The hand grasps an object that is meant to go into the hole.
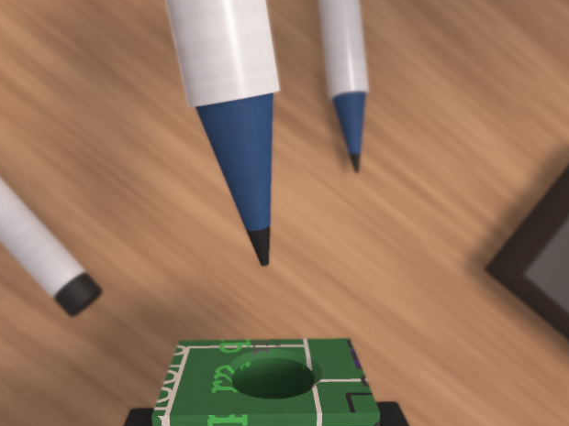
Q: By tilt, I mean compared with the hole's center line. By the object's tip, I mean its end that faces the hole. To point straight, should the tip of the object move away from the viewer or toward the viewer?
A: toward

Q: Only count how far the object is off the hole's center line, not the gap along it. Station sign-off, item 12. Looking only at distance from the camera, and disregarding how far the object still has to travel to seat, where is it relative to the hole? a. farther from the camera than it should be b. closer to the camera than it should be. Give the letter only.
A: b

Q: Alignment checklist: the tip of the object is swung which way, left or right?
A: right

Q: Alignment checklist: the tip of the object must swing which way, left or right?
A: left

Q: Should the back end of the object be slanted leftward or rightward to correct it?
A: It should be slanted rightward.

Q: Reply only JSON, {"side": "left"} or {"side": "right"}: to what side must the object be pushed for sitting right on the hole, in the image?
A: {"side": "right"}

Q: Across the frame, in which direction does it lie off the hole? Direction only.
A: left

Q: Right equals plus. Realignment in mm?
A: 1 mm
